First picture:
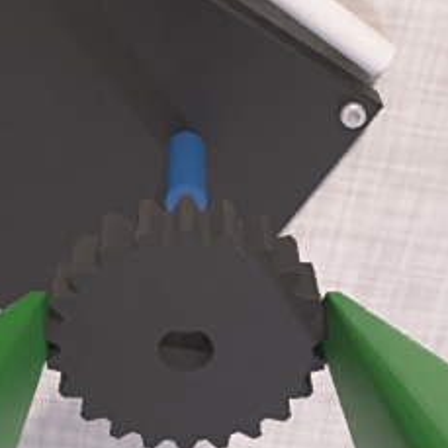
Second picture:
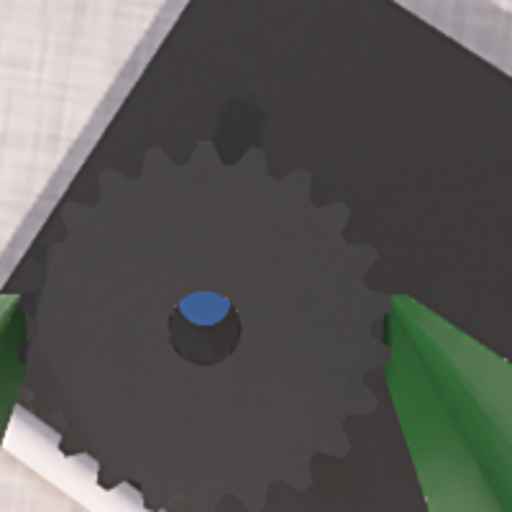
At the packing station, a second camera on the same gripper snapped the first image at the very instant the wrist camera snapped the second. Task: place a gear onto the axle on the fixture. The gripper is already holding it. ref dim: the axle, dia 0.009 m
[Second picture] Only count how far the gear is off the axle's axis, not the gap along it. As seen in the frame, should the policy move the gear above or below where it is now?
Above
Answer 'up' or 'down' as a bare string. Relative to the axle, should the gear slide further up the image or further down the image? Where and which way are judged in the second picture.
up
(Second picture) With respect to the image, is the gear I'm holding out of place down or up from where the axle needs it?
down
